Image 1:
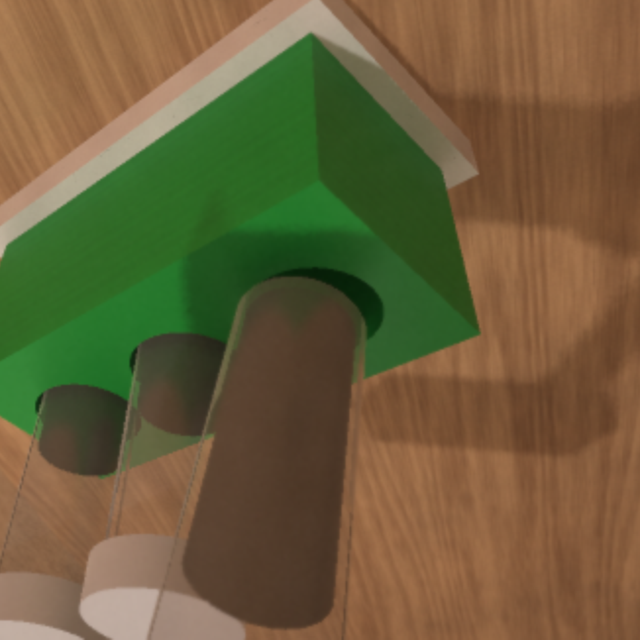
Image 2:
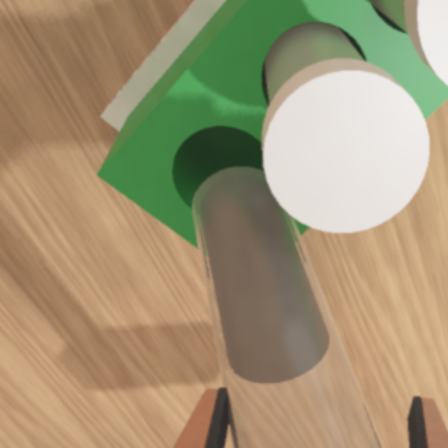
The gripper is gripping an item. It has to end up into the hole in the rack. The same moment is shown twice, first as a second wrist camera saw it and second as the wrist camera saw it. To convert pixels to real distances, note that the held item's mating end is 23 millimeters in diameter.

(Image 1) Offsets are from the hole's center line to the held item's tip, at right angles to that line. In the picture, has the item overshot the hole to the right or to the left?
It has overshot to the left.
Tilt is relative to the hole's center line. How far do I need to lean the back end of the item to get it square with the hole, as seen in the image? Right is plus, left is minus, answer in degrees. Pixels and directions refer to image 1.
7°
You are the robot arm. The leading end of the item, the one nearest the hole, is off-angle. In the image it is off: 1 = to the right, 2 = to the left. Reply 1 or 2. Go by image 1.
1
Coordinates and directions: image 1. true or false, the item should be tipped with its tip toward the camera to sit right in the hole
true
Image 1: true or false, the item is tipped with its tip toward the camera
false
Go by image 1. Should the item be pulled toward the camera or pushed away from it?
pushed
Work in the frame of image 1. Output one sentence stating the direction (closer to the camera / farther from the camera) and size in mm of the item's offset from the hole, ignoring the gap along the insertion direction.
The item is 5.4 mm closer to the camera.
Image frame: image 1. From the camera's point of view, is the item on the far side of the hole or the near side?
The near side
